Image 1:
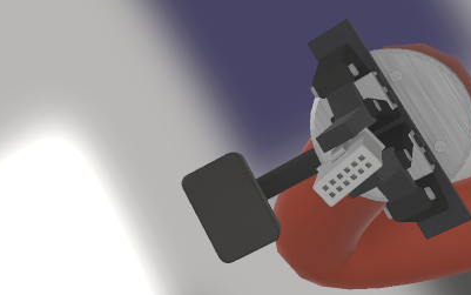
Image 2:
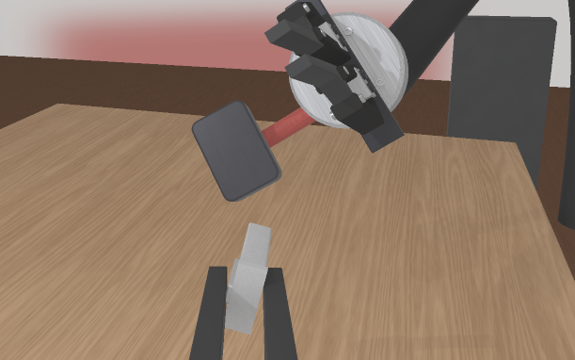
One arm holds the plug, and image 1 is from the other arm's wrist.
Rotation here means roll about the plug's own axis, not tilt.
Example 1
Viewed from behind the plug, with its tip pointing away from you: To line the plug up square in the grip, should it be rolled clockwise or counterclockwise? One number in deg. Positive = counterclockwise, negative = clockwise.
12
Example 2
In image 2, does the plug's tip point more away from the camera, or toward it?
Away
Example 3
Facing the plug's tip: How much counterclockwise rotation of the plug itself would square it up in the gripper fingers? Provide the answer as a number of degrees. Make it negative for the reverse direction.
-12
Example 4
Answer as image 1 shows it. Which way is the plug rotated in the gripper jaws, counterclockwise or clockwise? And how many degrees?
12 deg counterclockwise
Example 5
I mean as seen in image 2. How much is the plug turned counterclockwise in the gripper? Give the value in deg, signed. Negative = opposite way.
-12
